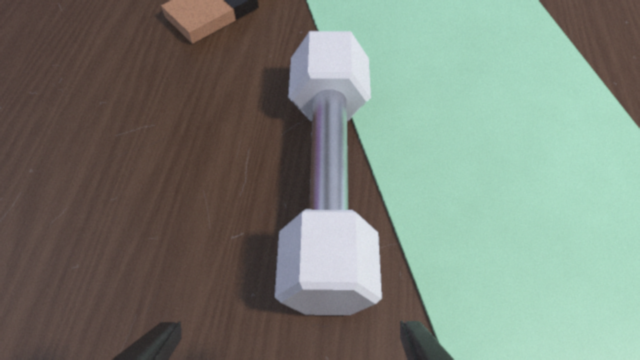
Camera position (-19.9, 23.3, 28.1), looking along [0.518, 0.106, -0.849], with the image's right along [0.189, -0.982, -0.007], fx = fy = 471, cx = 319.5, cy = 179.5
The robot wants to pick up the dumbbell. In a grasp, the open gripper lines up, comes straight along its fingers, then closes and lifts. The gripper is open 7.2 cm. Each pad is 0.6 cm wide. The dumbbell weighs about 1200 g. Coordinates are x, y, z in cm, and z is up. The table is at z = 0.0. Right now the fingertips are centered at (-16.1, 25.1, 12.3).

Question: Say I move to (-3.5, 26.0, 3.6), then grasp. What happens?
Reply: It slips out of the fingers as they lift.

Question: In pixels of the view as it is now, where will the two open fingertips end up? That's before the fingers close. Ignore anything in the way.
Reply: (272, 162) and (387, 161)
